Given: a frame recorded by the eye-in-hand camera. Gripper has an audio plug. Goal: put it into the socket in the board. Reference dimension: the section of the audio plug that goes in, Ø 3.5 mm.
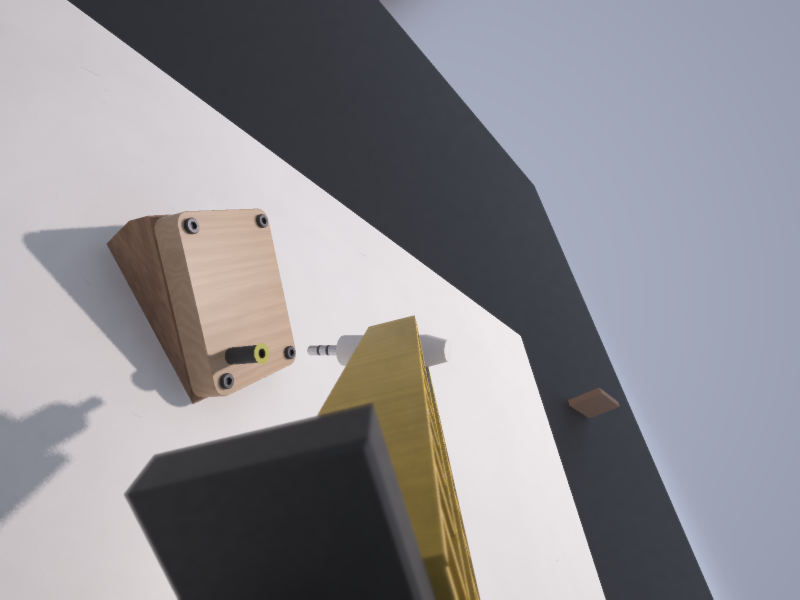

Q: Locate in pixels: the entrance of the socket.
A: (261, 353)
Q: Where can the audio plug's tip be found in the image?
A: (309, 350)
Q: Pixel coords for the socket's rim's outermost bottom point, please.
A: (262, 358)
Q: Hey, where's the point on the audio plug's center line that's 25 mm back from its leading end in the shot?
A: (373, 350)
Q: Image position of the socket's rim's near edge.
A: (258, 353)
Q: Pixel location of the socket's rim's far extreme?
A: (265, 353)
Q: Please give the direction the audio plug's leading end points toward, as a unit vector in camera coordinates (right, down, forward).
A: [-0.91, 0.04, 0.42]
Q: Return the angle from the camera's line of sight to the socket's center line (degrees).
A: 49
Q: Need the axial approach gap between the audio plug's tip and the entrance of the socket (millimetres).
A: 21.5
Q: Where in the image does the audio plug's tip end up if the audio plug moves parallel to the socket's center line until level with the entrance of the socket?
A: (261, 354)
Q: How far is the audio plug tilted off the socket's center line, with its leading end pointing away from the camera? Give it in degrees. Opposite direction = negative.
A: -2
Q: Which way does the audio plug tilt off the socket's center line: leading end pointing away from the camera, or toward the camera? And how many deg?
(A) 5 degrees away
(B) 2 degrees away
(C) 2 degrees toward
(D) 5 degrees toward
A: C
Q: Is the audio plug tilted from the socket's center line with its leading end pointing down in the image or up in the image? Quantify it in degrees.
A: 4 degrees up
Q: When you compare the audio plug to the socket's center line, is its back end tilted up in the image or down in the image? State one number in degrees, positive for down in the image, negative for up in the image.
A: 4
